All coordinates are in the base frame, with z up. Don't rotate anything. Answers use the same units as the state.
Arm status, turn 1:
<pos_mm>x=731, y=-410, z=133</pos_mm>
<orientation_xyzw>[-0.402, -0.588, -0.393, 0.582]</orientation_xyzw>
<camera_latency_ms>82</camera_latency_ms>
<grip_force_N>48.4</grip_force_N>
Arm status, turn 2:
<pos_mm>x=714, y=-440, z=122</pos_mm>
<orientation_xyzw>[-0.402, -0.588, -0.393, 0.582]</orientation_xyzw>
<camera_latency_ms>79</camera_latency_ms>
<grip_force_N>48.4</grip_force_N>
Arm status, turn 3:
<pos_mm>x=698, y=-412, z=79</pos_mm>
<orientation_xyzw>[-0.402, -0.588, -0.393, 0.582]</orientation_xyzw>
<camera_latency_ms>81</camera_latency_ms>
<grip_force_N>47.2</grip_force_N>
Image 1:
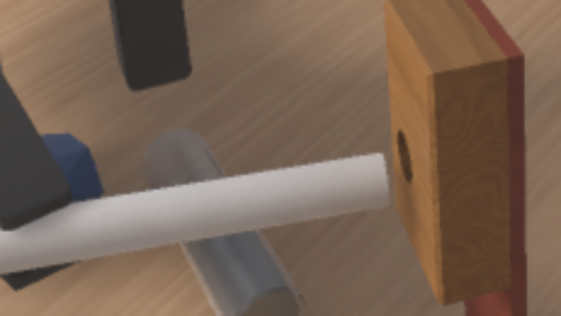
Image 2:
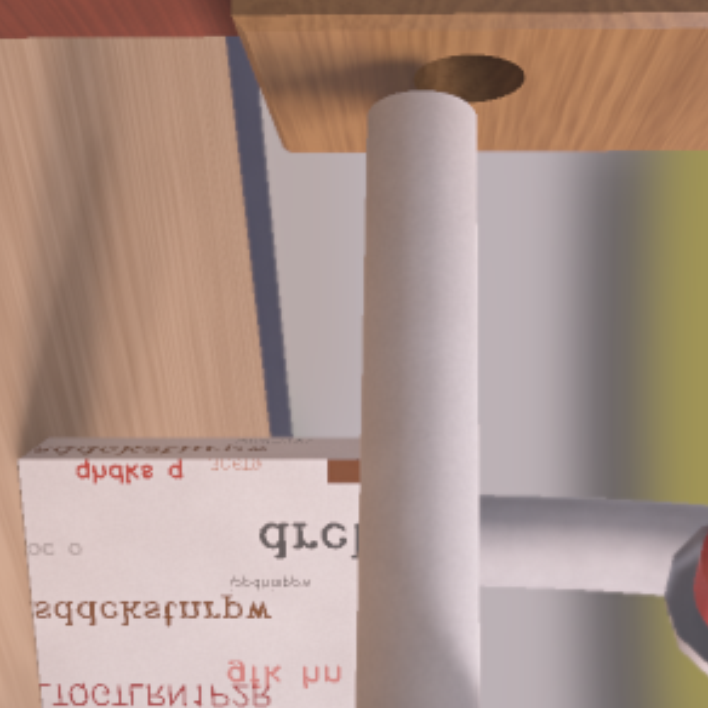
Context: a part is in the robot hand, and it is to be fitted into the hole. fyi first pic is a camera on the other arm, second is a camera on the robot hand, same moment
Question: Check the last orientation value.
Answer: [-0.402, -0.588, -0.393, 0.582]
